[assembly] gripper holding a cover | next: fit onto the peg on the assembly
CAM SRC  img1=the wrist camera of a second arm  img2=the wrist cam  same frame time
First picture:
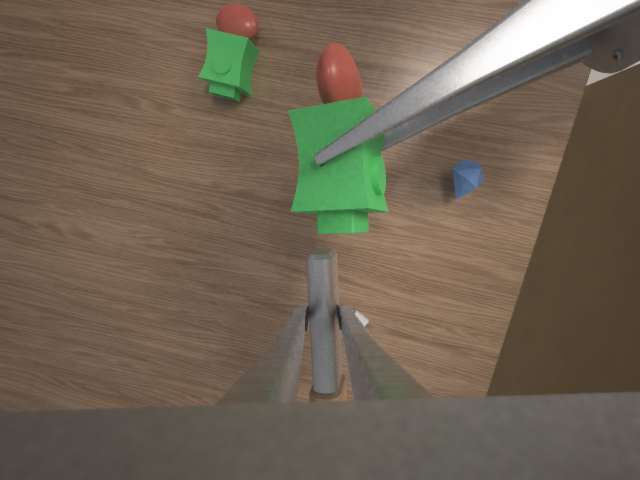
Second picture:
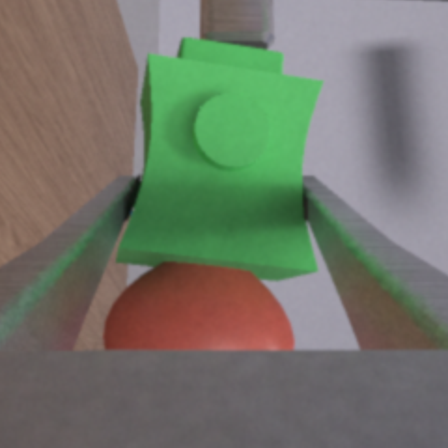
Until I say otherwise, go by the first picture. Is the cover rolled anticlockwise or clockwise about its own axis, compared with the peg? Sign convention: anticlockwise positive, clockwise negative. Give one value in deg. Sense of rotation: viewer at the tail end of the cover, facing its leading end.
-10
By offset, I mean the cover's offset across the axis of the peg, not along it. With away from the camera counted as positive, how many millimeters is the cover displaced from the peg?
1.0 mm
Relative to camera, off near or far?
Far
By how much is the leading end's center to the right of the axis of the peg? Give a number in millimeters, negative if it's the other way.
10.6
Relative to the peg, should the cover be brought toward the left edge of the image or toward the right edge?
It should be brought toward the left edge.
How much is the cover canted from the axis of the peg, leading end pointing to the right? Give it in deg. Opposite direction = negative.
-1
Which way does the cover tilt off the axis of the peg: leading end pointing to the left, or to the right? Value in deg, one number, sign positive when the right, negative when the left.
-1
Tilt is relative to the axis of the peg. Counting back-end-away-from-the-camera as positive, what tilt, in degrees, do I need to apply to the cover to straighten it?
-6 degrees
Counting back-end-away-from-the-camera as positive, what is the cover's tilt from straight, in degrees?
6 degrees
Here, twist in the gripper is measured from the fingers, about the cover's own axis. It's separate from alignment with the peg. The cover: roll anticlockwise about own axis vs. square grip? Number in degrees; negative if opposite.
-10
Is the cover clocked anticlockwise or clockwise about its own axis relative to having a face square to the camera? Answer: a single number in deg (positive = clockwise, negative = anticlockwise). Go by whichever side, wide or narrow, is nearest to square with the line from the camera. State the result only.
18
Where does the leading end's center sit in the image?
(344, 233)
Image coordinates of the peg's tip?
(321, 251)
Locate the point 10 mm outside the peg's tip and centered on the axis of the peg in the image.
(320, 229)
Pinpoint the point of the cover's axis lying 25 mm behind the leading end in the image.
(342, 178)
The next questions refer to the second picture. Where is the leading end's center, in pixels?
(227, 57)
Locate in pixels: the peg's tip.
(237, 47)
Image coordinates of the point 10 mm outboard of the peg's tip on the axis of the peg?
(238, 80)
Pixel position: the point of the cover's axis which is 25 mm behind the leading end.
(218, 151)
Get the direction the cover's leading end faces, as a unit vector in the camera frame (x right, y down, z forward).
[0.10, -0.91, 0.40]
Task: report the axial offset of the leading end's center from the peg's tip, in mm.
7.7
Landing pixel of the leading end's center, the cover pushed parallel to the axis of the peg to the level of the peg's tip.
(227, 30)
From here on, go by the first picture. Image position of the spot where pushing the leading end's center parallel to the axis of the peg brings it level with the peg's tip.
(345, 249)
